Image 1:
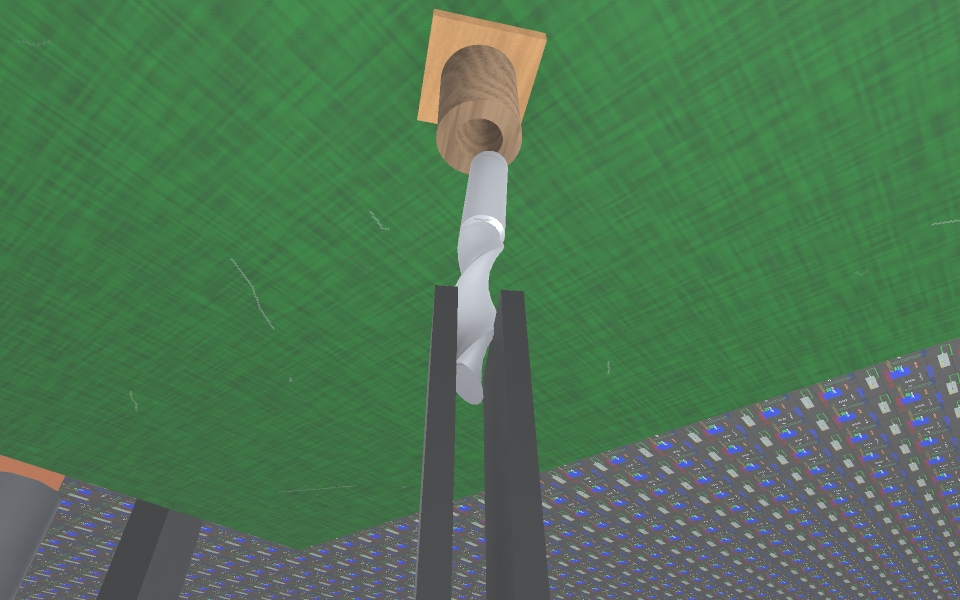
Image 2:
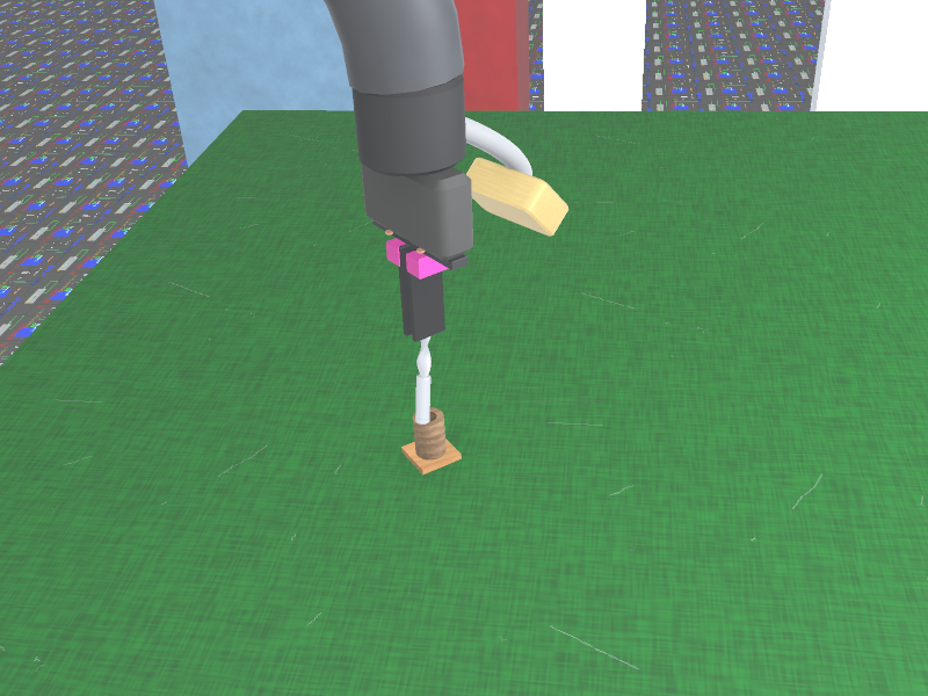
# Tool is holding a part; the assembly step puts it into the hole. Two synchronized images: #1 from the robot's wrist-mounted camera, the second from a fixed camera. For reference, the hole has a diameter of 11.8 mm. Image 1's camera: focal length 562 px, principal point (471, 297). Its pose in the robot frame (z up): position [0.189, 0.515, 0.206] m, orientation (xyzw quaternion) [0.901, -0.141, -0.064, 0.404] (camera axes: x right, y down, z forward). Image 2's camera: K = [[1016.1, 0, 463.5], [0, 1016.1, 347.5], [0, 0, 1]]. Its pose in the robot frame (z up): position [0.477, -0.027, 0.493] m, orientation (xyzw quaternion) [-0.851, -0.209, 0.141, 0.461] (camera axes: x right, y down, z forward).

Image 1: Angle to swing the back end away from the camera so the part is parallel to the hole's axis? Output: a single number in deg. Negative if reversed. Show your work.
Leading end at (489, 166)
50 mm back along its center line: (477, 281)
If it were straight, that would be at (494, 316)
The difference has a component of 31.4 px nearer to the camera
At about 3.44 px/mm, that's 31.4 / 3.44 = 9.1 mm
Its back end leans asin(9.1 / 50) = 10° that way, so its leading end points further from the camera
Answer: +10
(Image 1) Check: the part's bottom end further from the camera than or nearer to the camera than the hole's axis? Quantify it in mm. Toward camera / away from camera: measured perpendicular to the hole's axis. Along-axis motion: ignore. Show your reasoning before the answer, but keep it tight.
Image 1: leading end at (489, 166), hole at (479, 139)
Image 2: leading end at (422, 422), hole at (428, 416)
Let g be the gap along the axis, d the offset away from image 1's camera, and s the offset to the right in image 1
s ≈ 2.4 mm
In image 1 it looks 6.7 mm out along the axis: 0.54 g + 0.84 d - 0.01 s = 6.7
In image 2 it looks -3.2 mm out along the axis: 0.81 g - 0.38 d - 0.45 s = -3.2
Solving: g = 0.9 mm, d = 7.4 mm
Answer: further, 7.4 mm
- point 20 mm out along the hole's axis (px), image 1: (479, 189)
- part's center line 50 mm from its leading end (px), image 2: (424, 353)
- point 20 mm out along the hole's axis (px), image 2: (426, 392)
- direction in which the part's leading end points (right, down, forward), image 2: [-0.04, 0.92, 0.38]
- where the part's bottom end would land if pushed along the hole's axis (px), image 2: (422, 423)
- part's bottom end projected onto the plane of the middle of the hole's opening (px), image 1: (489, 164)
